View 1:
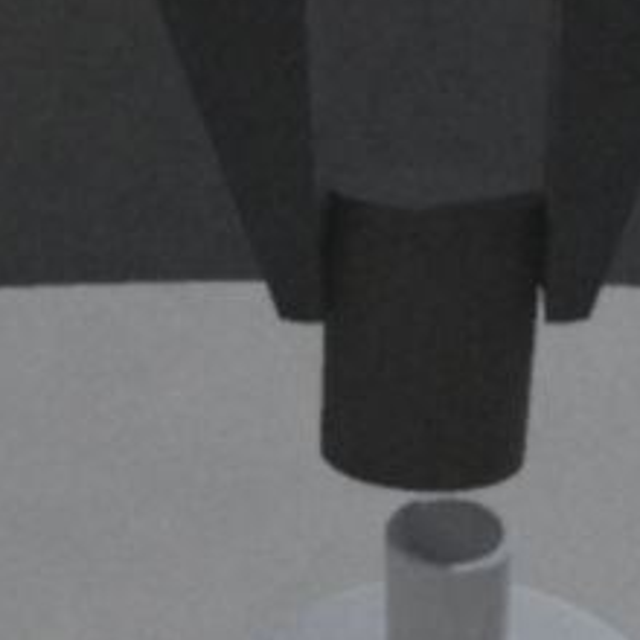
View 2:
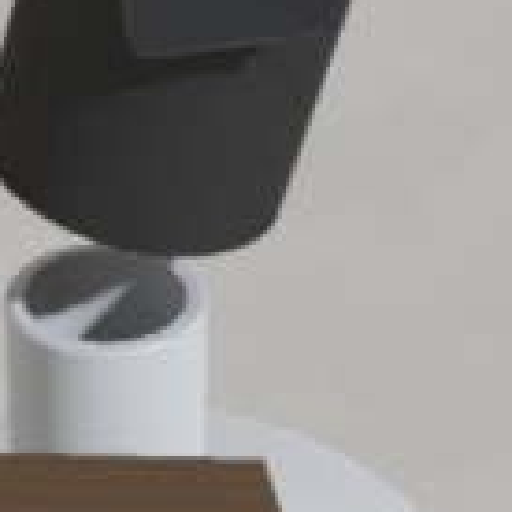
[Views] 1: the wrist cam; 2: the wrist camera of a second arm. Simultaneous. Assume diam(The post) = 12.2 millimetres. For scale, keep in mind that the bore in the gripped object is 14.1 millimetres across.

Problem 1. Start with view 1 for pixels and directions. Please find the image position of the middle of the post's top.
(450, 530)

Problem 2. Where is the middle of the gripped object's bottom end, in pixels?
(422, 455)

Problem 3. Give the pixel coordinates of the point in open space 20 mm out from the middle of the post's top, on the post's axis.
(454, 345)

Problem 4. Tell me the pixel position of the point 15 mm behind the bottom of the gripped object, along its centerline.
(431, 295)

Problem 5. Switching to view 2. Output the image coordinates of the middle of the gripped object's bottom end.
(129, 168)

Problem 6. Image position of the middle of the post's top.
(105, 295)

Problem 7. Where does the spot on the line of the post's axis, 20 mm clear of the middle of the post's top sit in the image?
(103, 2)

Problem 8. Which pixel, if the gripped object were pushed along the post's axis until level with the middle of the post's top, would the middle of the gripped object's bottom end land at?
(129, 269)

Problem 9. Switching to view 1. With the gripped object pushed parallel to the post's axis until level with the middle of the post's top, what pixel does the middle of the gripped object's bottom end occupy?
(421, 518)

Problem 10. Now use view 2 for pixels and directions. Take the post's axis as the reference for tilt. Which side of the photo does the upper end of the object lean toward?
The right.

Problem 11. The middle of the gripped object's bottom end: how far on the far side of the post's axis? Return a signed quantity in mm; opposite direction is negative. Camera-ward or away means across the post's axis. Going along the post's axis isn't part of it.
3

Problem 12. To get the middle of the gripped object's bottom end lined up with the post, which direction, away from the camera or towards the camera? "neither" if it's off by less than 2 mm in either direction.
Towards

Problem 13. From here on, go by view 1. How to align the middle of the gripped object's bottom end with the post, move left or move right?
Right

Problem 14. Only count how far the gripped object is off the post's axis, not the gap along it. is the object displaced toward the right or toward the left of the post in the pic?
toward the left

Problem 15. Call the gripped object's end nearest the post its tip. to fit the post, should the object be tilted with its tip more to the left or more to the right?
right
